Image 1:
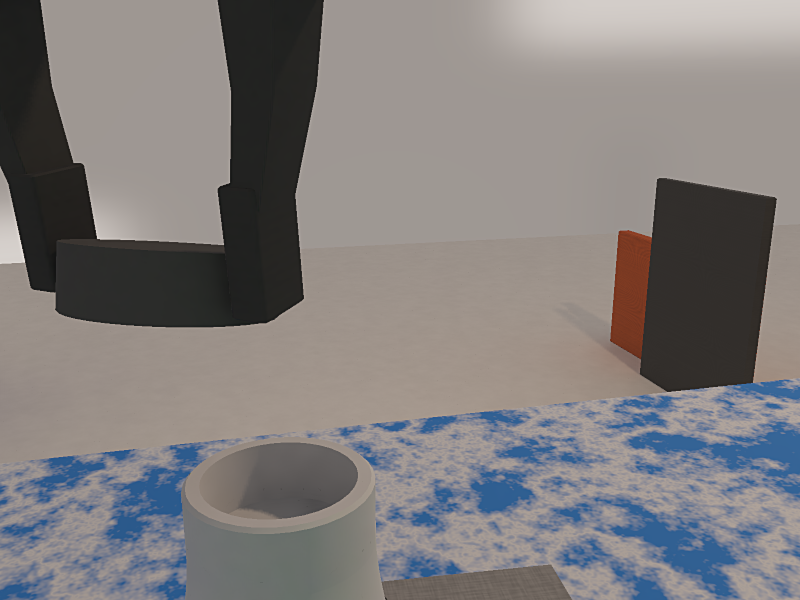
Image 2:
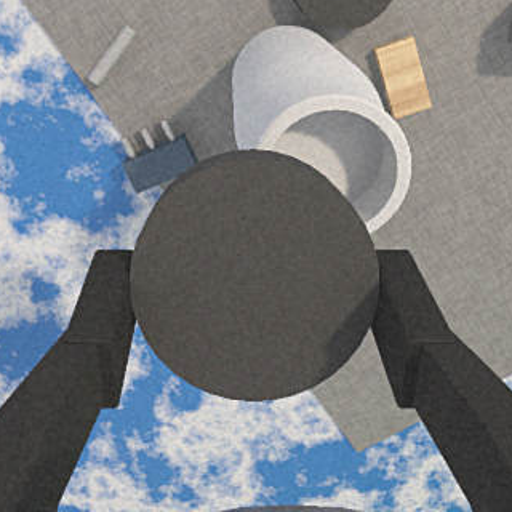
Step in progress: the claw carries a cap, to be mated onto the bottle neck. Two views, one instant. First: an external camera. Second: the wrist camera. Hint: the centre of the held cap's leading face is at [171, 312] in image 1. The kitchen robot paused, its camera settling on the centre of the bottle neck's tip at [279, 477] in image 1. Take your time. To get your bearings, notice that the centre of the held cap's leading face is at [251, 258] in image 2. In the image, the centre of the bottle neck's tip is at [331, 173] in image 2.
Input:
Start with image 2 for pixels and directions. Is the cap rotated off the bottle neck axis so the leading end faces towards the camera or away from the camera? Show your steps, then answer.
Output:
If it were straight, the cap would be seen about 29° from end-on
It's seen about 18° from end-on
Its back end leans 29 - 18 = 11° towards the camera, so its leading end points away from the camera
Final answer: away
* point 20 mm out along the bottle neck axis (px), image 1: [276, 405]
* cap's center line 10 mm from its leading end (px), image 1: [172, 272]
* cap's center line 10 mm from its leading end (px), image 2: [253, 272]
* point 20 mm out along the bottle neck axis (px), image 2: [344, 199]
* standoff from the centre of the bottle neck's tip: 43.2 mm
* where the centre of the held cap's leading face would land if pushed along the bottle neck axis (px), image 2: [246, 190]
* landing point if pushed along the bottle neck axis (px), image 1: [184, 466]
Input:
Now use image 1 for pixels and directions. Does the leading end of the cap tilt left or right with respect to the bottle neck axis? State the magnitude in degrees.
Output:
6° left
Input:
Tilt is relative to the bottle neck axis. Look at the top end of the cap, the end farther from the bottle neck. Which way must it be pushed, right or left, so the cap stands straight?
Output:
Left
